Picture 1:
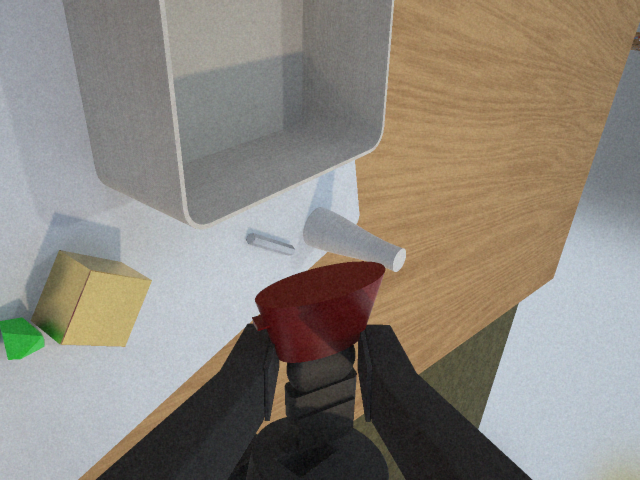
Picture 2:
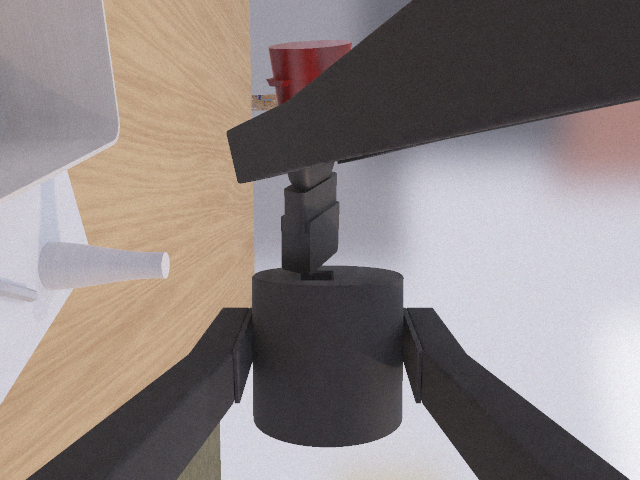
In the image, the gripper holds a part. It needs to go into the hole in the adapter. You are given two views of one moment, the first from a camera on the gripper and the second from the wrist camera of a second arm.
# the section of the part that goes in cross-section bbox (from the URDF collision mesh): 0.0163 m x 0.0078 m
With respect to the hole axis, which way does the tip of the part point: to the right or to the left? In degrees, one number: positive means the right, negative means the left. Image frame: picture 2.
-1

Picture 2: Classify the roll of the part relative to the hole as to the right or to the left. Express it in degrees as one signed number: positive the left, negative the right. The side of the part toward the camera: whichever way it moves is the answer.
25

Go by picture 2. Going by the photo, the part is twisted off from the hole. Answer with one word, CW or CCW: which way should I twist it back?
CCW

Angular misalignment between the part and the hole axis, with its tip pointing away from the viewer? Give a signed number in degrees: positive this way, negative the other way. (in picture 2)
20

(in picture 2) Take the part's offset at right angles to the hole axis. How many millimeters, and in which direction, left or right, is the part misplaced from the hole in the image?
1.0 mm, left

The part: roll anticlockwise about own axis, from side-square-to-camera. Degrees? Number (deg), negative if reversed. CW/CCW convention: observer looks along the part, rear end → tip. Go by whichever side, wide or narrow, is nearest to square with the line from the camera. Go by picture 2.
-27

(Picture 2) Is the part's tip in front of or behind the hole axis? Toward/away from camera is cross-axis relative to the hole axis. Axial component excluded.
behind

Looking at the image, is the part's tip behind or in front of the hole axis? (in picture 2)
behind

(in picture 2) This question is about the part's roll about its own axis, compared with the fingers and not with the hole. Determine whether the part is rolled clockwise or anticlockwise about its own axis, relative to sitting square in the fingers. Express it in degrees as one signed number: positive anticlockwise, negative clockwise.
26
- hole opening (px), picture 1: [308, 453]
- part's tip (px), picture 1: [320, 433]
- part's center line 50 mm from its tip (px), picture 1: [322, 291]
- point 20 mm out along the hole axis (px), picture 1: [323, 389]
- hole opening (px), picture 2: [315, 275]
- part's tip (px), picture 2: [310, 260]
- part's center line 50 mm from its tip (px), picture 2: [313, 55]
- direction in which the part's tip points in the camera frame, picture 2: [-0.02, 0.92, 0.40]
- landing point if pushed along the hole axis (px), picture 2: [310, 271]
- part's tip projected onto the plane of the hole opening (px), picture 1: [318, 442]

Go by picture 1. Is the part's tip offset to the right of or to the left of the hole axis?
right

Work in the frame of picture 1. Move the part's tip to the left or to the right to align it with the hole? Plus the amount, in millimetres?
left, 2.0 mm
